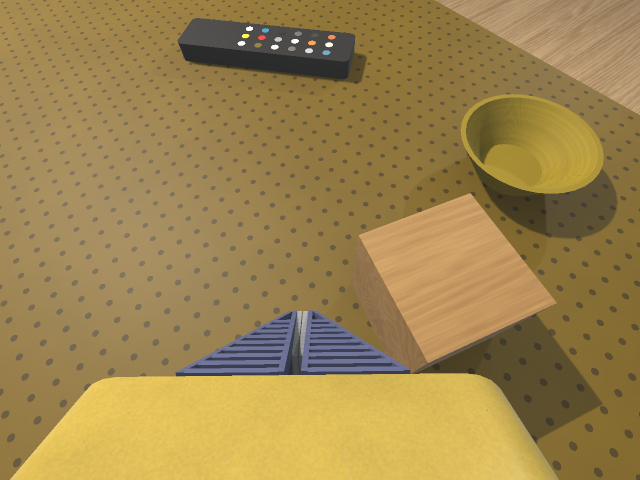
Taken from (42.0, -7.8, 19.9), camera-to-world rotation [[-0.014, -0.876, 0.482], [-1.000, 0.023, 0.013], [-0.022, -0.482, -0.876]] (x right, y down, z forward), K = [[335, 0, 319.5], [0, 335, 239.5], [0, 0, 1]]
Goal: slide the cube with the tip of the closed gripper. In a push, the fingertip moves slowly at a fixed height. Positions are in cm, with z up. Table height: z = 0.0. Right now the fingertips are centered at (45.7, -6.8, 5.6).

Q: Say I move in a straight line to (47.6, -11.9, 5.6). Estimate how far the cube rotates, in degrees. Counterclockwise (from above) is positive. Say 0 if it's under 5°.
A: 0

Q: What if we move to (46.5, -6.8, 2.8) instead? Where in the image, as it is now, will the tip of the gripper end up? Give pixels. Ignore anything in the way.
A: (307, 323)
